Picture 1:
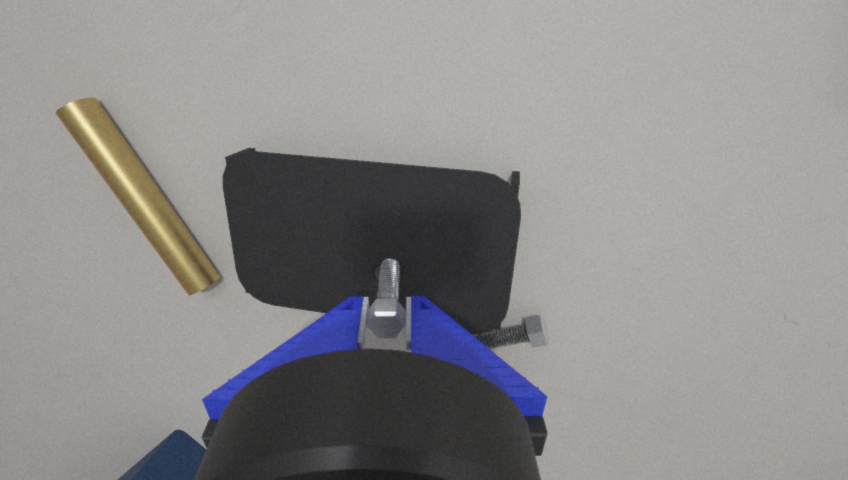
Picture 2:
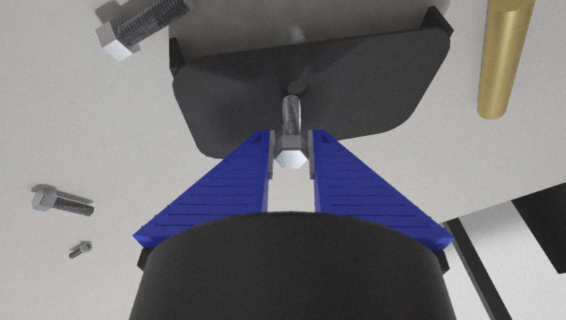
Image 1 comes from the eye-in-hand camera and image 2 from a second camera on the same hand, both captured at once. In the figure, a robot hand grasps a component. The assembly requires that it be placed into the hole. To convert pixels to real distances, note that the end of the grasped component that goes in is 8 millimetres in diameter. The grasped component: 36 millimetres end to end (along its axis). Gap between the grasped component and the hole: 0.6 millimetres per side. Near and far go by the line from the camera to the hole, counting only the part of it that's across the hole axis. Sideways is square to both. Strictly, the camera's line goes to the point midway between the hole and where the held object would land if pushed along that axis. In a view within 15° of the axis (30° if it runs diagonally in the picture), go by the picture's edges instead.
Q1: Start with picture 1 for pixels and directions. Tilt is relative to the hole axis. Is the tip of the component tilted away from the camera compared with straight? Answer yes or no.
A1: no
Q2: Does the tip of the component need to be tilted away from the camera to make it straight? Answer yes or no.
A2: yes
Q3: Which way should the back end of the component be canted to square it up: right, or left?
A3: It should be canted left.
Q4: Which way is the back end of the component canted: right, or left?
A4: It's canted right.
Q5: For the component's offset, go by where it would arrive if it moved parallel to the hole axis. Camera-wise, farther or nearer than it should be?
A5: Nearer
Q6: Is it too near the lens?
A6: Yes
